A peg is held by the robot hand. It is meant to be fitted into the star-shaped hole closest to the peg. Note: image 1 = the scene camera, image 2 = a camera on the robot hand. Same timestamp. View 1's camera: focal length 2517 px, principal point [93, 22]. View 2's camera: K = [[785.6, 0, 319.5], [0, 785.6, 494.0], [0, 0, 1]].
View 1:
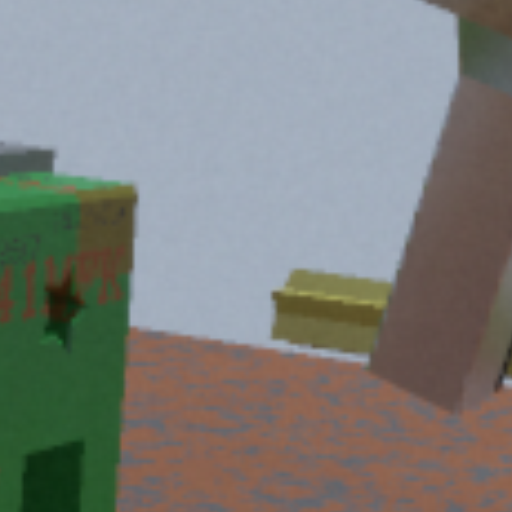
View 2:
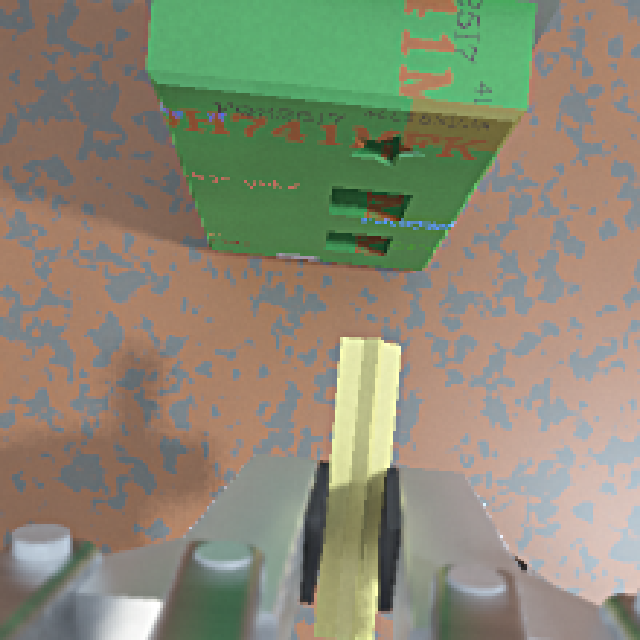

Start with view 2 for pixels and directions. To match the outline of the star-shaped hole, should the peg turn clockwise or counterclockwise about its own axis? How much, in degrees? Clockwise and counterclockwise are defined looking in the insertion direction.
5 degrees clockwise
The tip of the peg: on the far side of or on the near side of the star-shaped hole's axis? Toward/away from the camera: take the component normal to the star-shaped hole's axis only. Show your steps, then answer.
View 2: tip at [368, 343], star-shaped hole at [383, 150]
View 1: tip at [285, 308], star-shaped hole at [64, 311]
Let g be the gap along the axis, d the offset away from view 2's camera, and s the offset to the right in view 2
s ≈ 0.3 mm
In view 2 it looks 23.0 mm out along the axis: 0.92 g + 0.39 d = 23.0
In view 1 it looks -3.9 mm across the axis (down is positive): 0.96 d - 0.26 s = -3.9
Solving: g = 26.7 mm, d = -4.0 mm
=> near side
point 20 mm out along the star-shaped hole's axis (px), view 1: [226, 337]
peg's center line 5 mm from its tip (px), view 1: [329, 314]
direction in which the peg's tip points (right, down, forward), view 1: [-0.85, -0.07, 0.52]
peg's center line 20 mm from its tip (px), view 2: [354, 496]
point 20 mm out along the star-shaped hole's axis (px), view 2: [370, 299]
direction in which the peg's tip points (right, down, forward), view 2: [0.09, -1.00, -0.01]
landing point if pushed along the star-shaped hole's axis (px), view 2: [386, 137]
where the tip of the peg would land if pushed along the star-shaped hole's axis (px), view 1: [66, 274]
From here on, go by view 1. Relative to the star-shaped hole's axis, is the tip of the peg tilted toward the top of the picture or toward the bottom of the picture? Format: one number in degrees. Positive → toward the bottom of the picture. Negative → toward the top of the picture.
0
